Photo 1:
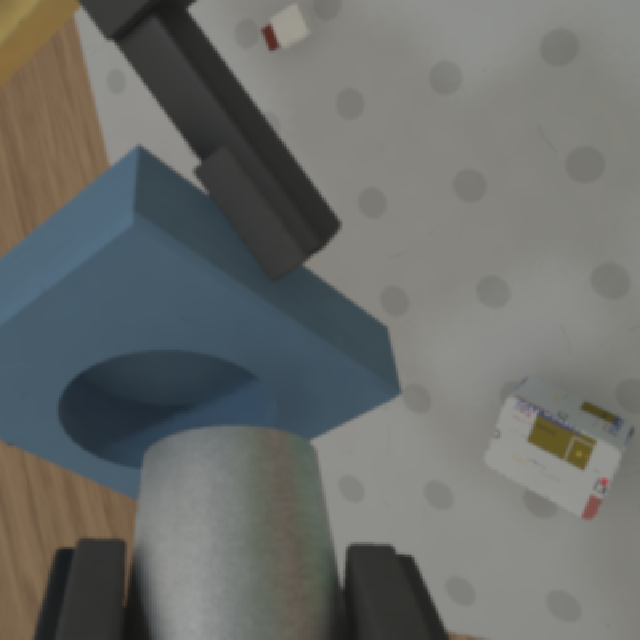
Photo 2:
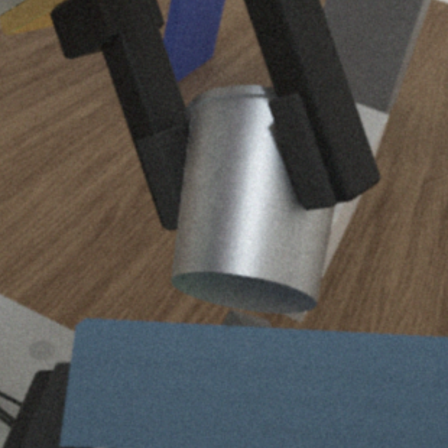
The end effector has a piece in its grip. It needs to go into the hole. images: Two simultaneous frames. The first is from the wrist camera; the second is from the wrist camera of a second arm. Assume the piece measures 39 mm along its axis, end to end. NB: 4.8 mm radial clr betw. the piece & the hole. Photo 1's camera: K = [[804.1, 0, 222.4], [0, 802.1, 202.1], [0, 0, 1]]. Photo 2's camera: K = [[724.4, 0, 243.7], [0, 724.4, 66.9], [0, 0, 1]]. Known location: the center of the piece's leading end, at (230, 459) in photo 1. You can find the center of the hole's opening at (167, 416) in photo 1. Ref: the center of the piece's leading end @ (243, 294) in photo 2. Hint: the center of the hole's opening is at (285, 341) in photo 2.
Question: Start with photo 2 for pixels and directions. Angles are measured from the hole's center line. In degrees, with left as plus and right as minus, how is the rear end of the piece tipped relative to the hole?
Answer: -6°

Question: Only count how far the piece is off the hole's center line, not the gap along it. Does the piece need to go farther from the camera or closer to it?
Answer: Closer to the camera, by 7.3 mm.

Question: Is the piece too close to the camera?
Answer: No.

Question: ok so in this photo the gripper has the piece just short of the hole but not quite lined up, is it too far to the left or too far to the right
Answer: too far to the left

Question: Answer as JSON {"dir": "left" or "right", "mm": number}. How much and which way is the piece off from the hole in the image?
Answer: {"dir": "left", "mm": 8.9}

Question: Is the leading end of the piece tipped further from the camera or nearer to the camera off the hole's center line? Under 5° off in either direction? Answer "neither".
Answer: Nearer

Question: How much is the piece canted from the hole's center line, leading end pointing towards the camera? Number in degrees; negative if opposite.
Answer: 7
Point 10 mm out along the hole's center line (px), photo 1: (166, 465)
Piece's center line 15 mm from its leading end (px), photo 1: (233, 548)
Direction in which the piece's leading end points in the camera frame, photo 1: [-0.02, -0.79, 0.61]
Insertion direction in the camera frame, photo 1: [-0.02, -0.68, 0.73]
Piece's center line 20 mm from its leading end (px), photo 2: (257, 203)
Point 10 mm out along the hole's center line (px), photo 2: (286, 288)
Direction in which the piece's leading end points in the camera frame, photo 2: [-0.15, 0.85, -0.50]
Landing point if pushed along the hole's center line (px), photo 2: (241, 341)
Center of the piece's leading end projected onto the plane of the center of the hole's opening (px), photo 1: (229, 414)
